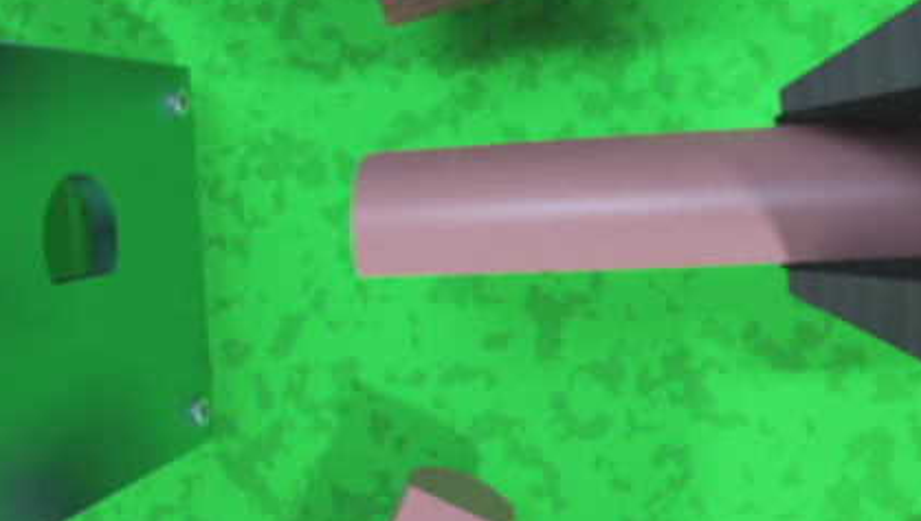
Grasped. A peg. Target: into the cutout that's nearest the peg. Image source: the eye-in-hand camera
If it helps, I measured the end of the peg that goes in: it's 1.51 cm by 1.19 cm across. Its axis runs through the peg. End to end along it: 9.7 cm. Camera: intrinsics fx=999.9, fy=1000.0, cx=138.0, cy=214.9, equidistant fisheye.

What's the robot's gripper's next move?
Twist the peg 3 deg counterclockwise, as seen from its back end. Then push it straight in.
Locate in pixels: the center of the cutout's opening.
(82, 239)
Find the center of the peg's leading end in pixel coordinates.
(374, 228)
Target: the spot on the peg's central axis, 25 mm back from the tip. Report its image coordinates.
(629, 217)
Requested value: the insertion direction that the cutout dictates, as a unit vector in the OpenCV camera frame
[-0.86, 0.05, 0.51]
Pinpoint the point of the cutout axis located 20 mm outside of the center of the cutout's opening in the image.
(242, 233)
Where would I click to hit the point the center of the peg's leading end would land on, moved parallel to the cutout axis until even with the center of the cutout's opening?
(82, 240)
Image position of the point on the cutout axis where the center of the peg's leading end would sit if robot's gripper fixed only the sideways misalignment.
(374, 227)
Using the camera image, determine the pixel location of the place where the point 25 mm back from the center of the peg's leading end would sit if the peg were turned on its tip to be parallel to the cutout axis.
(629, 217)
